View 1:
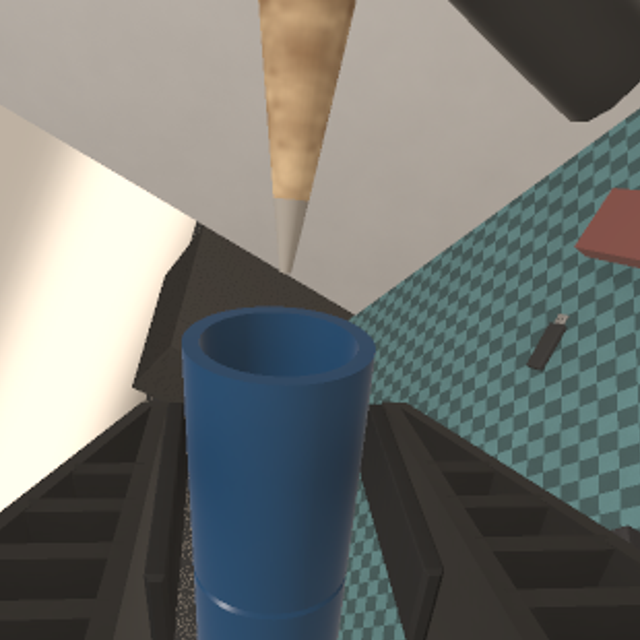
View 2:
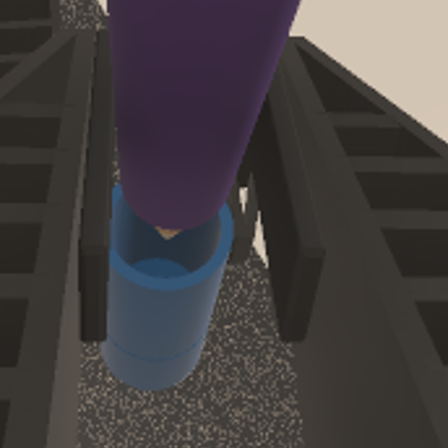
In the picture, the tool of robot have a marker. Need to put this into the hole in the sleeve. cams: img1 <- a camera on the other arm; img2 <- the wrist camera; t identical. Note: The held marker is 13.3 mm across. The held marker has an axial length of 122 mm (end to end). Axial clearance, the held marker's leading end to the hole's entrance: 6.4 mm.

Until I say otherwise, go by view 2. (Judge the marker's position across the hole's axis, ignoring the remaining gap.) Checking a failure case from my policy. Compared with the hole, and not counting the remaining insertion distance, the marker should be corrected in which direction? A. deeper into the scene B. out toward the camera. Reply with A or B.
A
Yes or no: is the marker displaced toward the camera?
Yes
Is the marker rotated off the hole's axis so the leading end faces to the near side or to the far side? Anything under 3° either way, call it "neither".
far side
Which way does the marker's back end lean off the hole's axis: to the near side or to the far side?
near side
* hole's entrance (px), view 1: [279, 341]
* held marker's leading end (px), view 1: [285, 272]
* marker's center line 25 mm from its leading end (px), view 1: [305, 13]
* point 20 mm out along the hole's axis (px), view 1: [286, 147]
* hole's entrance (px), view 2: [165, 226]
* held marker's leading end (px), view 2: [167, 234]
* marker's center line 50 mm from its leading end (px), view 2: [184, 118]
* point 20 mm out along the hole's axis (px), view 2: [173, 162]
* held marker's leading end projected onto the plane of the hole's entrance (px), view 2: [165, 252]
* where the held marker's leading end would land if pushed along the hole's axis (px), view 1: [283, 325]
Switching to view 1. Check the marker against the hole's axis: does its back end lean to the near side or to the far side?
far side
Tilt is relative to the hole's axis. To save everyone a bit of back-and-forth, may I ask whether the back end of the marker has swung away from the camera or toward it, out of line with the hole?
Away
